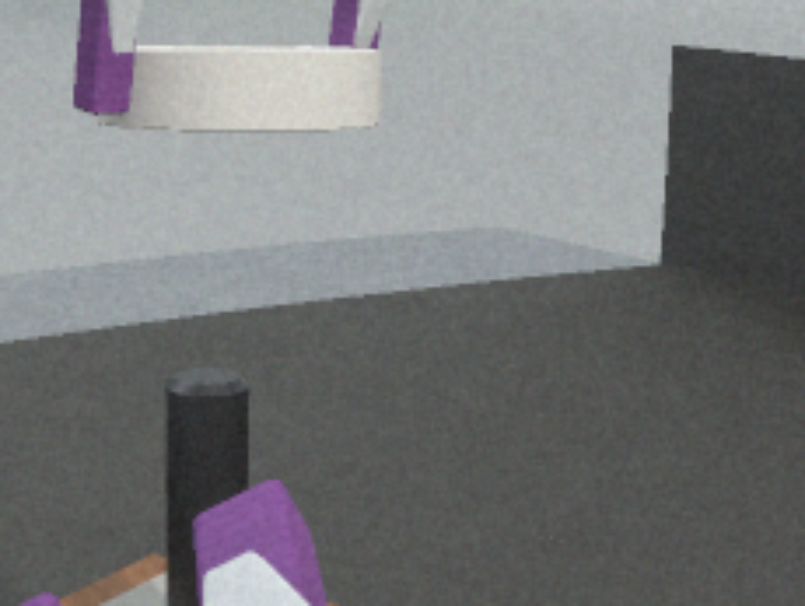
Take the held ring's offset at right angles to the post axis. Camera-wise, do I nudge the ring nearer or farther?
nearer
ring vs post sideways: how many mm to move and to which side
6.1 mm, left
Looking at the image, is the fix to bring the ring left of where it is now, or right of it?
The fix is to bring it left.
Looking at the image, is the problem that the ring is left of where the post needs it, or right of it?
It's right of it.
